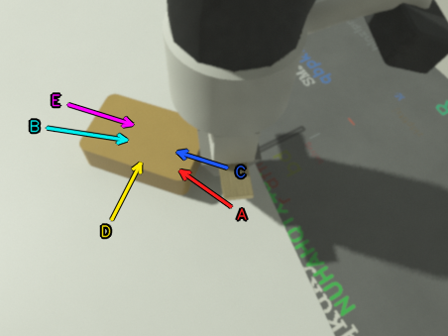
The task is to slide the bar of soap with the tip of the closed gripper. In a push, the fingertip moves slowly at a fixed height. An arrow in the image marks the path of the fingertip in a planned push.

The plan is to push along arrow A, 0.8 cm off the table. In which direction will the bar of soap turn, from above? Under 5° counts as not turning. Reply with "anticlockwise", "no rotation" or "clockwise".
no rotation
